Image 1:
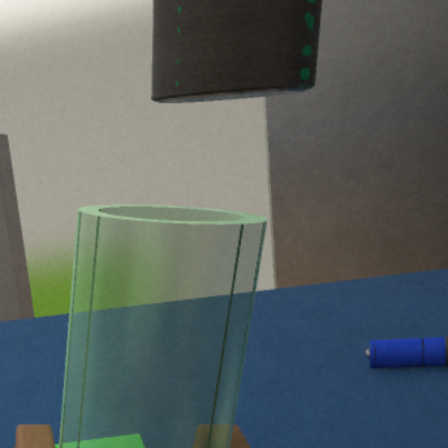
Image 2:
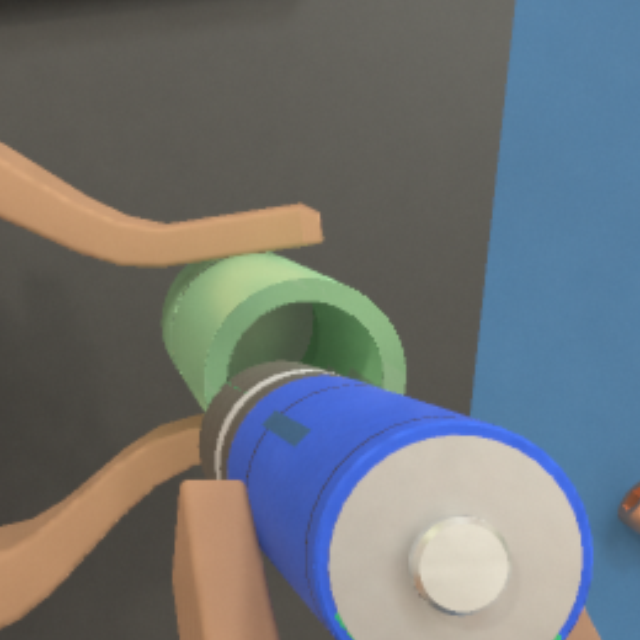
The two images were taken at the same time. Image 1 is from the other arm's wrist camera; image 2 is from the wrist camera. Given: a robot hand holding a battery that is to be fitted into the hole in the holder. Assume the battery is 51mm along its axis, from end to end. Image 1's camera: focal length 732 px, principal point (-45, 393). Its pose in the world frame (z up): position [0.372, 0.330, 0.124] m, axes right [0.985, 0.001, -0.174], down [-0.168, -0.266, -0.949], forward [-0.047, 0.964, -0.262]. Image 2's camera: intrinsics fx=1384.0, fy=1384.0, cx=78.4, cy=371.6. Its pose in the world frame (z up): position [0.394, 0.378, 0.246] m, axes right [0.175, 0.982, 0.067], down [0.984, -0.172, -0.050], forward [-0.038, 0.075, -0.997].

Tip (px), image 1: (230, 97)
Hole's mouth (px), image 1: (169, 213)
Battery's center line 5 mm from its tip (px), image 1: (233, 38)
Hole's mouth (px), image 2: (305, 379)
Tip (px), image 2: (280, 443)
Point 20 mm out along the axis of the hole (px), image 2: (353, 421)
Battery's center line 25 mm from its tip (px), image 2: (345, 487)
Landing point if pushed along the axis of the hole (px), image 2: (259, 418)
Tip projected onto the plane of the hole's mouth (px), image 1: (212, 219)
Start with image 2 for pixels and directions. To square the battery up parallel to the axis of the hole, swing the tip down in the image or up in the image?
Up
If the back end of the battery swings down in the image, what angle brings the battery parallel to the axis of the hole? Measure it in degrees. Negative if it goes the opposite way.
5
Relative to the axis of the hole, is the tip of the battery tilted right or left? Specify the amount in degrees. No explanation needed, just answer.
0 degrees
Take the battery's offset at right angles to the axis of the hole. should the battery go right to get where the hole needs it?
yes
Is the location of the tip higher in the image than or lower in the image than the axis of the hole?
Lower
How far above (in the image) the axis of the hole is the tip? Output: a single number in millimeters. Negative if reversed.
-4
